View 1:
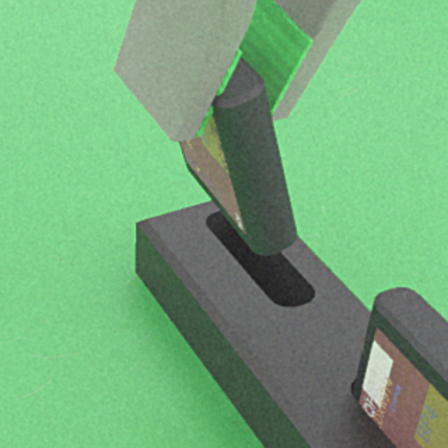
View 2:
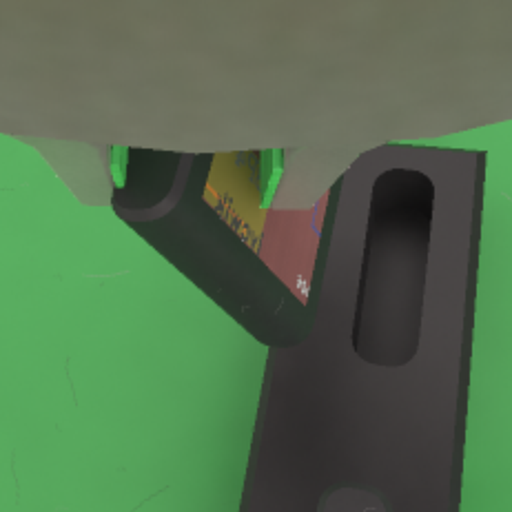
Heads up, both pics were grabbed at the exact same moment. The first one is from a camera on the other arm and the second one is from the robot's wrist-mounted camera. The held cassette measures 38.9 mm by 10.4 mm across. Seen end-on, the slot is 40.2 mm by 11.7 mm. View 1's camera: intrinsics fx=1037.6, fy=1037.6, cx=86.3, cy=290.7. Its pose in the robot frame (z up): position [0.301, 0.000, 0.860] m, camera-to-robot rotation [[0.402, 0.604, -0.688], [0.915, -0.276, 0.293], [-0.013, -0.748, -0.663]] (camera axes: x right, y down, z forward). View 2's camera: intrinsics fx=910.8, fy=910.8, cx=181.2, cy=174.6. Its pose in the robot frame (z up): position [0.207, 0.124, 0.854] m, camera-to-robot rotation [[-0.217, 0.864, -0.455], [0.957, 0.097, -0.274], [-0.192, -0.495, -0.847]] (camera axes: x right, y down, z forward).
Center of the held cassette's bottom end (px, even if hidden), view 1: (240, 200)
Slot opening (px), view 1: (258, 255)
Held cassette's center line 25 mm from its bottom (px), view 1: (217, 116)
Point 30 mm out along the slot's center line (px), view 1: (270, 154)
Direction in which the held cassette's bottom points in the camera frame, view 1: [0.29, 0.63, 0.72]
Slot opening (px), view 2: (394, 262)
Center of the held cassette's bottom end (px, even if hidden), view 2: (304, 234)
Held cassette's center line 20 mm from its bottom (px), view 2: (251, 171)
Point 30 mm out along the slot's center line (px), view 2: (395, 183)
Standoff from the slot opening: 27.3 mm
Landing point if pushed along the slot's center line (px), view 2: (316, 299)
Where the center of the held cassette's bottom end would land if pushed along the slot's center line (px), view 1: (230, 293)
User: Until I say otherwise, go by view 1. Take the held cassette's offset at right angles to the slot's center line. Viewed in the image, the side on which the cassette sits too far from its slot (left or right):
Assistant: Left
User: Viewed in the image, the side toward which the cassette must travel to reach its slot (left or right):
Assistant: Right
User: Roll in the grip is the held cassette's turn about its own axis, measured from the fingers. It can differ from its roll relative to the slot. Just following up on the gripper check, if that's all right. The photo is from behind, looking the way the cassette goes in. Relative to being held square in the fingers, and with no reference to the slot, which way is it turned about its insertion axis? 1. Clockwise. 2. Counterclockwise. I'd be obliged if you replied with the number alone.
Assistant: 1
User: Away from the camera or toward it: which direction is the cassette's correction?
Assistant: Away from the camera.
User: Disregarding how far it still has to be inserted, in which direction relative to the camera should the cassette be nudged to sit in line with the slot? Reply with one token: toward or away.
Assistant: away
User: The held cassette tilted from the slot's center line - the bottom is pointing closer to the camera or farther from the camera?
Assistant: Farther
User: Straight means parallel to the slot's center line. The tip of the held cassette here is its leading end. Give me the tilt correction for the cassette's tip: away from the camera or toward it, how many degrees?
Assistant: Toward the camera, 10.3°
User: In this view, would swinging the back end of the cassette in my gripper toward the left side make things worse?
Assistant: Yes
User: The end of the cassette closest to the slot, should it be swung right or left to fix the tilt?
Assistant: It should be swung left.
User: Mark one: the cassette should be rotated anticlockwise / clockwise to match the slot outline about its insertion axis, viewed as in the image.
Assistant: anticlockwise
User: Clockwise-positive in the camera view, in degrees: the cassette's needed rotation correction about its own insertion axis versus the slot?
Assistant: -2.3°
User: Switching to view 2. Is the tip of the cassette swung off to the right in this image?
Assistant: Yes.
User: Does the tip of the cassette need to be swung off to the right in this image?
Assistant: No.
